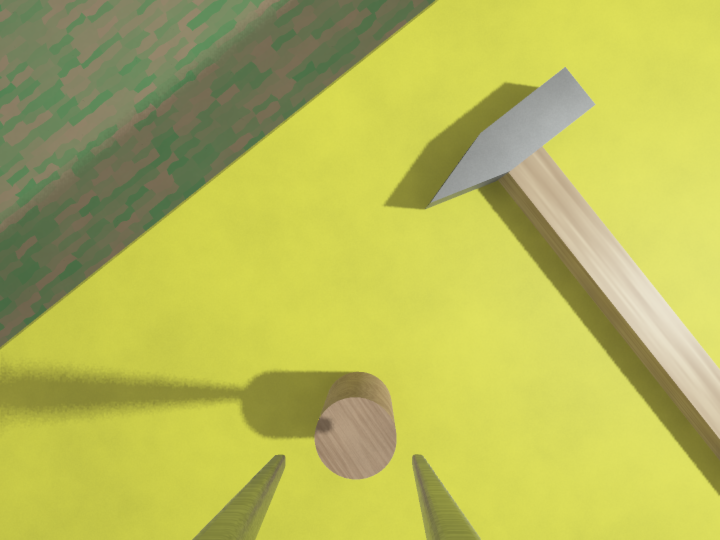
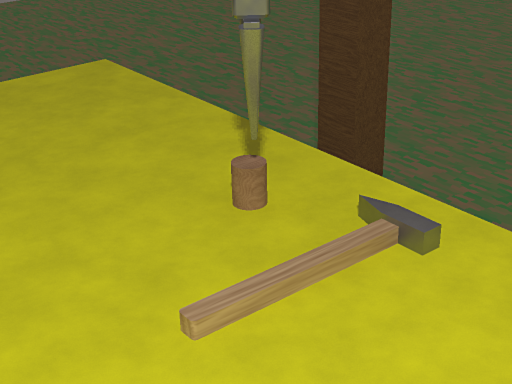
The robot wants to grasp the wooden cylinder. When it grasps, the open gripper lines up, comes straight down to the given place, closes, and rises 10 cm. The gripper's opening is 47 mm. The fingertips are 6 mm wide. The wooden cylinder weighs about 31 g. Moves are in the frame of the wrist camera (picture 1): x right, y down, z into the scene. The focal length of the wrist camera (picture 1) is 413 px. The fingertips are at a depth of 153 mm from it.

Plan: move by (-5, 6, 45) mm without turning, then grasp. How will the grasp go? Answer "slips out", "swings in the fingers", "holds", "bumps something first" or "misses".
bumps something first
